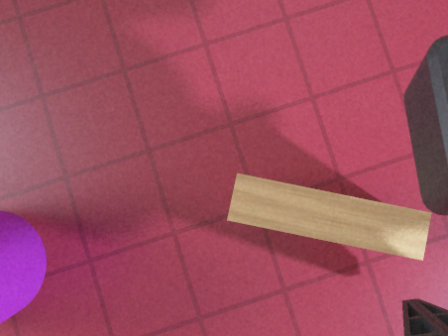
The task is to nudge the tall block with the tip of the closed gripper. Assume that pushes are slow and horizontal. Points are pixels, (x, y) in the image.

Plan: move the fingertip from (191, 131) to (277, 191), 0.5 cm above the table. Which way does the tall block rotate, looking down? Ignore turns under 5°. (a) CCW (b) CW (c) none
a
